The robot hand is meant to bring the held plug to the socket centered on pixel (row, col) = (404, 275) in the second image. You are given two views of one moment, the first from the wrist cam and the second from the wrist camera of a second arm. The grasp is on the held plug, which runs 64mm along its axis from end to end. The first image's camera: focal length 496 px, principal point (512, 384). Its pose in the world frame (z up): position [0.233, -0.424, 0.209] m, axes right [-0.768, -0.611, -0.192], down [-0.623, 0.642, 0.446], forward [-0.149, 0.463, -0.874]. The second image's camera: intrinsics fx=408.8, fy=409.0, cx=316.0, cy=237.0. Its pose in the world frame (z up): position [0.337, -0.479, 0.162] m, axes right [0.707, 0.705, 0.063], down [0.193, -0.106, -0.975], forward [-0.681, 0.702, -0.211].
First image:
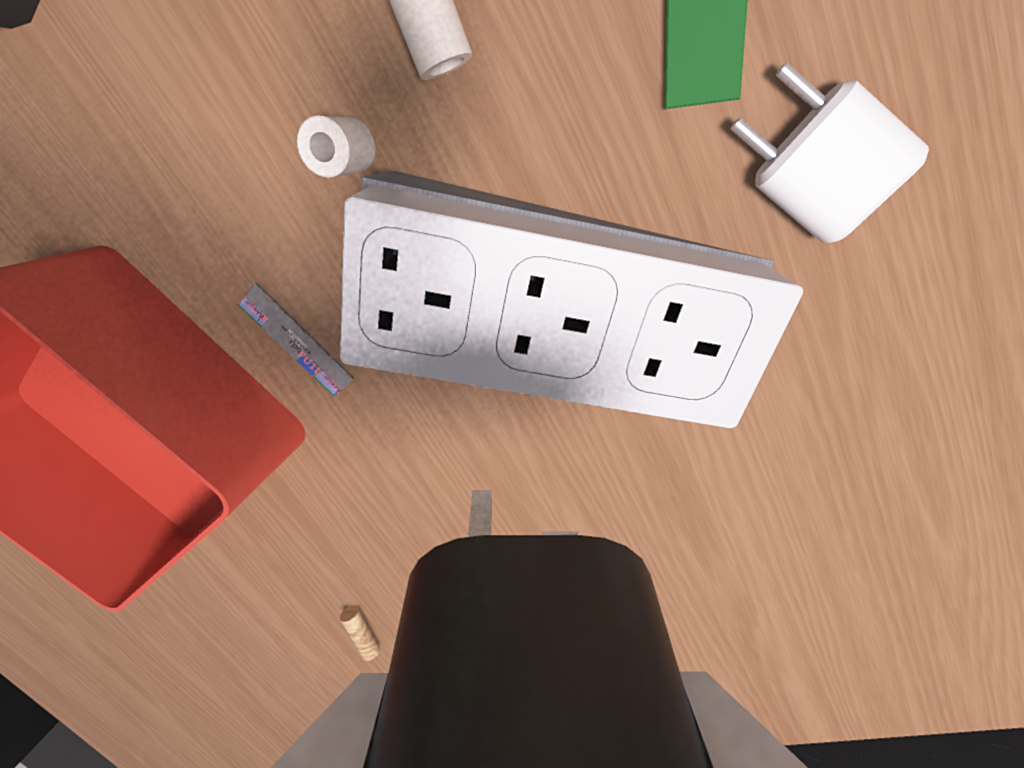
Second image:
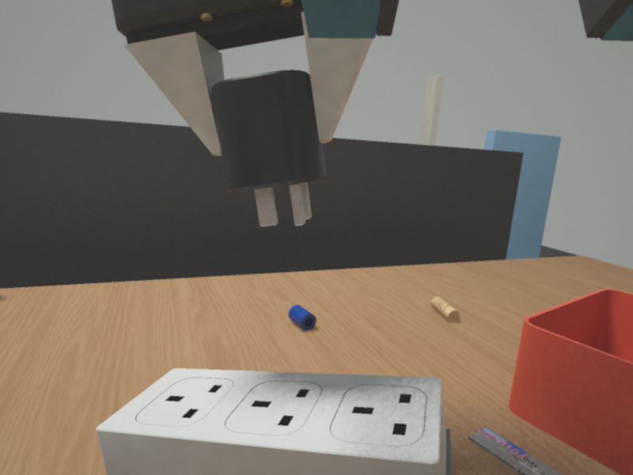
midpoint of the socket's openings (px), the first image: (555, 321)
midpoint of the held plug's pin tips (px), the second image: (284, 223)
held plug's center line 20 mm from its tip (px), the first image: (529, 616)
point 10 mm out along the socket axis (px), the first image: (557, 332)
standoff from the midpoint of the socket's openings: 82.0 mm
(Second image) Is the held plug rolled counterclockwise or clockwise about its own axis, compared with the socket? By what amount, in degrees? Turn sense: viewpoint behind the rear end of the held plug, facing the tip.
11° counterclockwise
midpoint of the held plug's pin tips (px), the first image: (526, 536)
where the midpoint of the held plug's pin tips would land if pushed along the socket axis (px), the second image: (306, 383)
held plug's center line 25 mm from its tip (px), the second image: (277, 170)
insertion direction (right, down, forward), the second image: [0.13, 0.98, 0.15]
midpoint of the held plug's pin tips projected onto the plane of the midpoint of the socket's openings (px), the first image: (520, 368)
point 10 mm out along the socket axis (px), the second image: (272, 385)
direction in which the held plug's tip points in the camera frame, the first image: [0.00, -0.49, 0.87]
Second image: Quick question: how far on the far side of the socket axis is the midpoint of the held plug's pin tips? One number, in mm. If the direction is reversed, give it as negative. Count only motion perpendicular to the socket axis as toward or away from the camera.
14.9
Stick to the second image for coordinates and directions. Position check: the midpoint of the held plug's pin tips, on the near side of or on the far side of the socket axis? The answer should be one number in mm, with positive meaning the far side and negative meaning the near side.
14.9
